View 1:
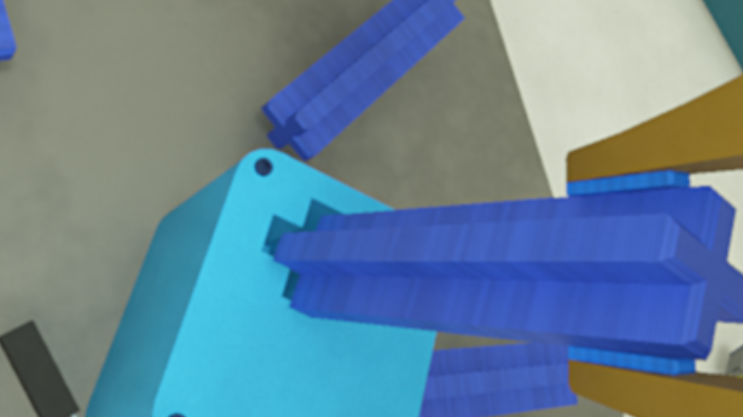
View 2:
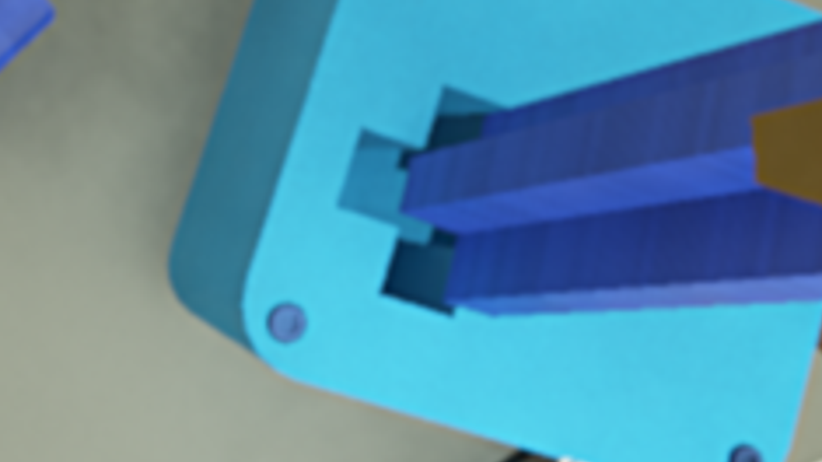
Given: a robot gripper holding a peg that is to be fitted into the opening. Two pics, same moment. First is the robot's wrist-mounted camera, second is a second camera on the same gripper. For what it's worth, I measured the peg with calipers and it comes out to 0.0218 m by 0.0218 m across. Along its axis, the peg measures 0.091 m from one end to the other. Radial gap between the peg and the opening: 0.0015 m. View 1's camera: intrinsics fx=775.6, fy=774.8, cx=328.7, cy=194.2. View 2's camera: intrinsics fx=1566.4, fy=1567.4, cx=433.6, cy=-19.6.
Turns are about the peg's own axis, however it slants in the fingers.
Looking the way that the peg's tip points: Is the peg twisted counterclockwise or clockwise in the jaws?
Clockwise

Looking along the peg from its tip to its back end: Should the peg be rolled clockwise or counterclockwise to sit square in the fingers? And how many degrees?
22° clockwise

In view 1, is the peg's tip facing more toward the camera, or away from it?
Away

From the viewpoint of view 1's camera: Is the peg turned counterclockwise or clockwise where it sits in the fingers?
Clockwise

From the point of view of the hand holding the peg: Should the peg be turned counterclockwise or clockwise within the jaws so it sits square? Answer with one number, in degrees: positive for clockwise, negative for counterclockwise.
-22
